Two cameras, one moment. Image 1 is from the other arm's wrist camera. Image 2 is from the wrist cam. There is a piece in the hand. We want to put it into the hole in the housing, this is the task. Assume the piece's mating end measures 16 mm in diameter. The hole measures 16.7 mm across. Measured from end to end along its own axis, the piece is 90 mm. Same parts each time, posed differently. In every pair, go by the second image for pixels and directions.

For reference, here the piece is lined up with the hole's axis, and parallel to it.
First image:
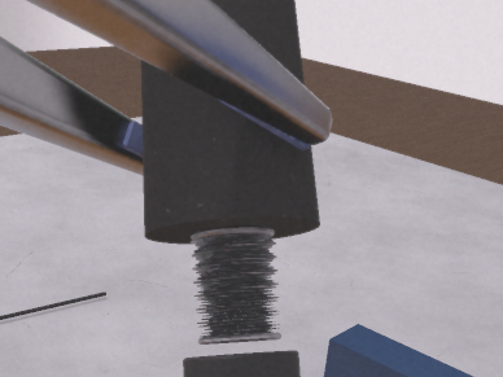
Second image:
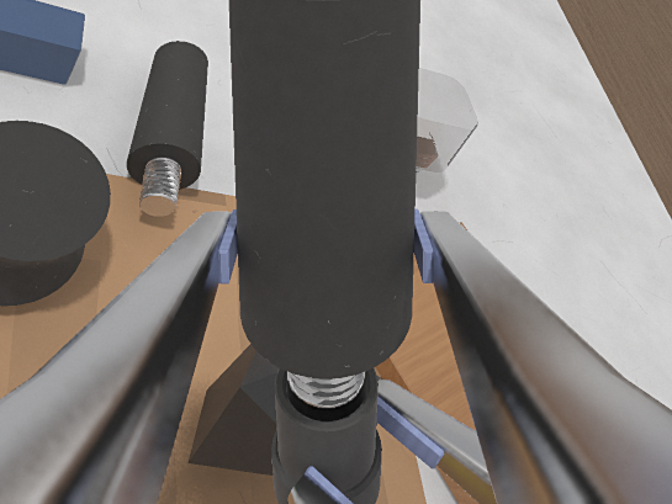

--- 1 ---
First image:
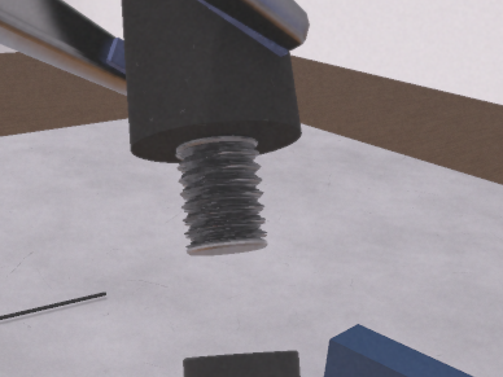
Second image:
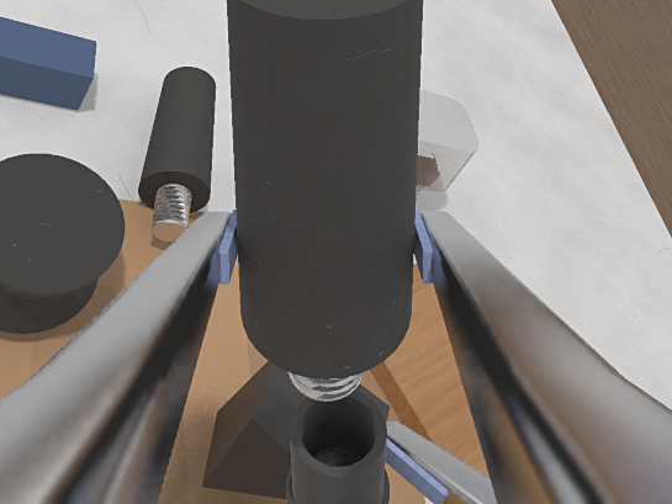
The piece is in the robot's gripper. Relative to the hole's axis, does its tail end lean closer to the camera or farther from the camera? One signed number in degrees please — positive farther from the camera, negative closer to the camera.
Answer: -3
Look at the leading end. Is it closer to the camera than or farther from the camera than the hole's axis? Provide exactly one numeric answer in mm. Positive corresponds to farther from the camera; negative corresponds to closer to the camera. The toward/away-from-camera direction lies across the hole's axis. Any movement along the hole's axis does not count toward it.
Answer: 0.4

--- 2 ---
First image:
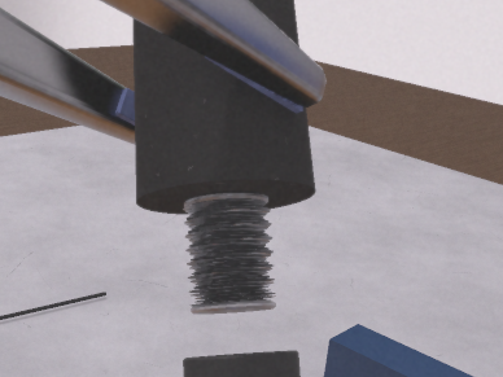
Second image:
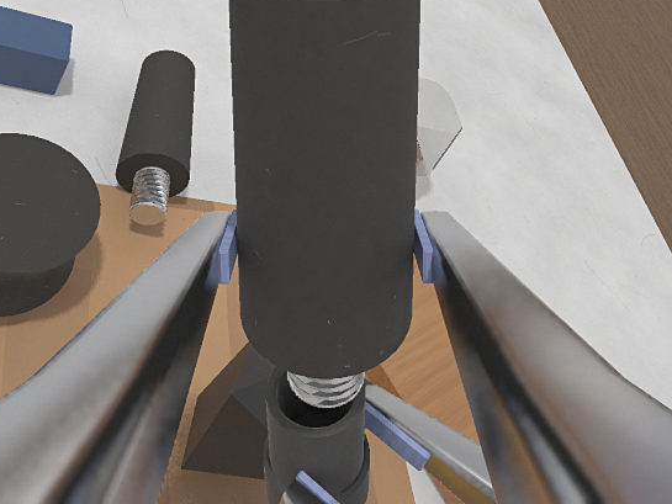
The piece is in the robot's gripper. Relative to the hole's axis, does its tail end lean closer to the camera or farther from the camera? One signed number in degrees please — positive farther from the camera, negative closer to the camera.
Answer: 0
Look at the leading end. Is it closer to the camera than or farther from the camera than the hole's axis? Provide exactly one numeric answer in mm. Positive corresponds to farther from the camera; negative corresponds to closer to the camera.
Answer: -2.5

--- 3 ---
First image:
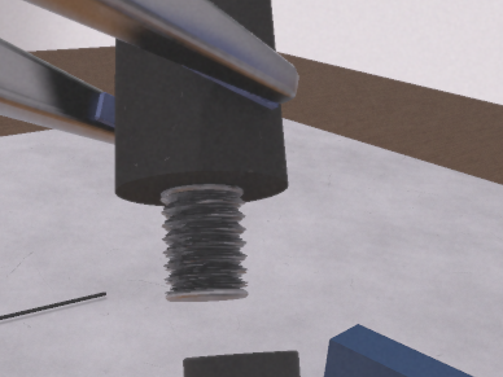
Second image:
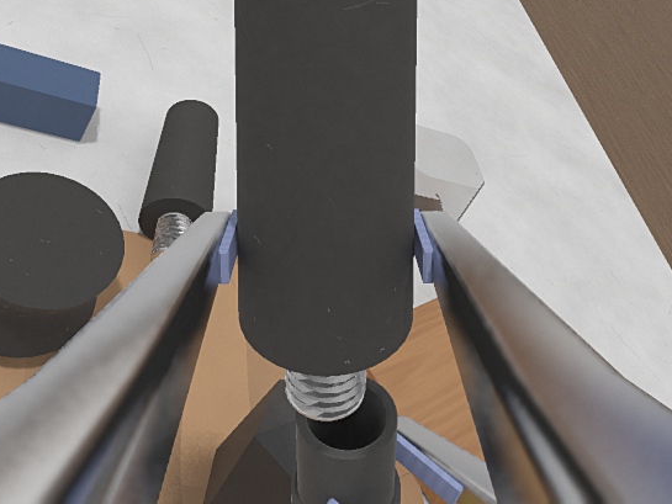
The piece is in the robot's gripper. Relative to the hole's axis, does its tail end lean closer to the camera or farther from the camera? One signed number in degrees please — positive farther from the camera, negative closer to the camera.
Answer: 1
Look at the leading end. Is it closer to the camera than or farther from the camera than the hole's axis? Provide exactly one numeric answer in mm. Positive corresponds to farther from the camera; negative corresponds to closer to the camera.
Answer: -3.8
